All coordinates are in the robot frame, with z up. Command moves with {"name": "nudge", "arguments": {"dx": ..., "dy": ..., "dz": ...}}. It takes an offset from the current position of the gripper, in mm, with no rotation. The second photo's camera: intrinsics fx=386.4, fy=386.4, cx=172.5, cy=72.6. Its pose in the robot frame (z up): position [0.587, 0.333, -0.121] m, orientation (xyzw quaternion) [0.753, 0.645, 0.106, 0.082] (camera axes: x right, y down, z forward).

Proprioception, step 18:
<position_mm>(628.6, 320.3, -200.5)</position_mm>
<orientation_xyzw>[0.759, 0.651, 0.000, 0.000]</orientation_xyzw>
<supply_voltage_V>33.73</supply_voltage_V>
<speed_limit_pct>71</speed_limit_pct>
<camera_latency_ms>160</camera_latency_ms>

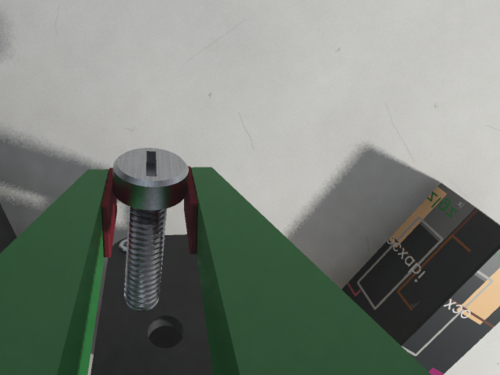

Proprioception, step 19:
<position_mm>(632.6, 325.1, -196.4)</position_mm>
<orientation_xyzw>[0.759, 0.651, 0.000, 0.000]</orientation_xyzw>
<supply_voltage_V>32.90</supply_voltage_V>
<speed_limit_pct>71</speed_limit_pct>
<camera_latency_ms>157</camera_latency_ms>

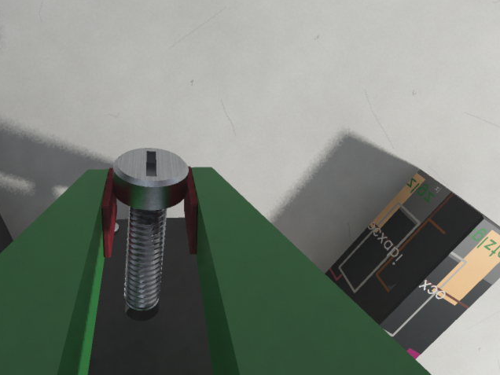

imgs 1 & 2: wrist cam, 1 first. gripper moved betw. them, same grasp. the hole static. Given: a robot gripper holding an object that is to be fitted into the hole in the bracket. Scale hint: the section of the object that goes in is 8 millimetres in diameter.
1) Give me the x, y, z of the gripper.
(632.6, 325.1, -196.4)

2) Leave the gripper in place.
{"name": "nudge", "arguments": {"dx": 0.0, "dy": 0.0, "dz": 0.0}}
